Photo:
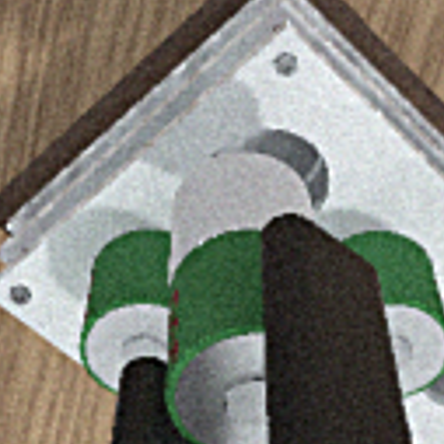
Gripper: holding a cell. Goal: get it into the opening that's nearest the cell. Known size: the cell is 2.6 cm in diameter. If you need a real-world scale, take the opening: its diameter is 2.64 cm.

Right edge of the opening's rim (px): [329, 180]
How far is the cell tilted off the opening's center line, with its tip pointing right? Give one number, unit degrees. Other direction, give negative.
-1
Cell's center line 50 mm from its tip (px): [255, 397]
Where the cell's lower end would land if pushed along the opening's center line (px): [239, 150]
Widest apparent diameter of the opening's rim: 126 px
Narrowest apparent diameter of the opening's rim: 107 px
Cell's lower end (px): [241, 211]
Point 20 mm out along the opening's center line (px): [270, 237]
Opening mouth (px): [266, 183]
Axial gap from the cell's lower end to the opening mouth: 23 mm
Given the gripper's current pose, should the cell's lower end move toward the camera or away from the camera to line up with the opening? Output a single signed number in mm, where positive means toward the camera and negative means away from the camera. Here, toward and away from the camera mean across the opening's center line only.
-8
